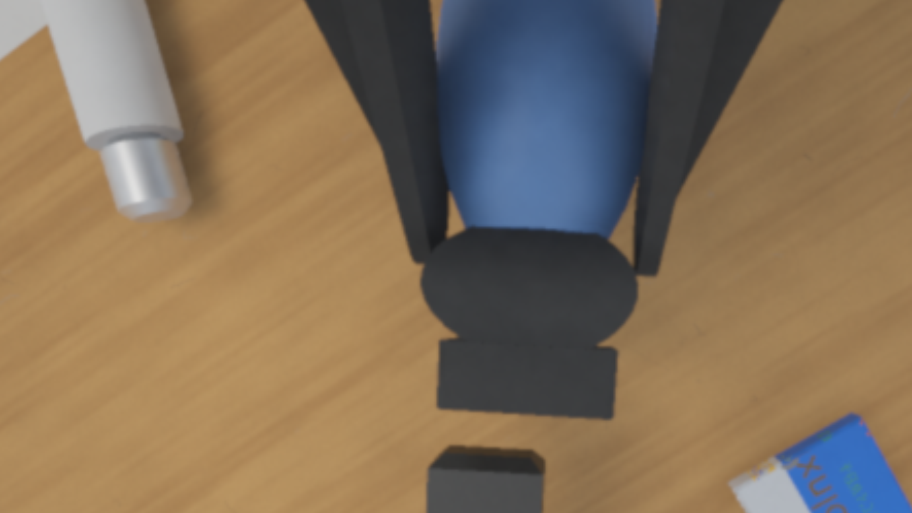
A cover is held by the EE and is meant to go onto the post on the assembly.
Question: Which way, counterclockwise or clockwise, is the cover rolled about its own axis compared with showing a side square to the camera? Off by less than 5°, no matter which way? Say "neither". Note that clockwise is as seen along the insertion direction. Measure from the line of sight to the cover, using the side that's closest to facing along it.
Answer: neither

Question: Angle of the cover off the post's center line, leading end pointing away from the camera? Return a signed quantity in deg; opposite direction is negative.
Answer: -3

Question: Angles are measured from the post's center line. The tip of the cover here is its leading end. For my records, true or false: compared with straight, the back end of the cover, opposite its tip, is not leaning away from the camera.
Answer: False

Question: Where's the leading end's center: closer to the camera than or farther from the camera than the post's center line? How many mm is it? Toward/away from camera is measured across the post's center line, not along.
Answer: 7.0 mm closer

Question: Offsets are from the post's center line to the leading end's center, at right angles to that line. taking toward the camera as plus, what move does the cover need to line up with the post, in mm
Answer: -7.0 mm
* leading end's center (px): (528, 407)
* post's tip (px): (489, 450)
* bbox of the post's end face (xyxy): [443, 444, 532, 457]
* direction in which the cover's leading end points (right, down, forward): [-0.06, 0.99, 0.11]
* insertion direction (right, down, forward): [-0.06, 0.99, 0.15]
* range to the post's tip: 10.7 cm
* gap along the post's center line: 8.0 mm
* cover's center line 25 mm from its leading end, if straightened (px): (537, 223)
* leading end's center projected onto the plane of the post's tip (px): (525, 463)
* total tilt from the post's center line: 3°
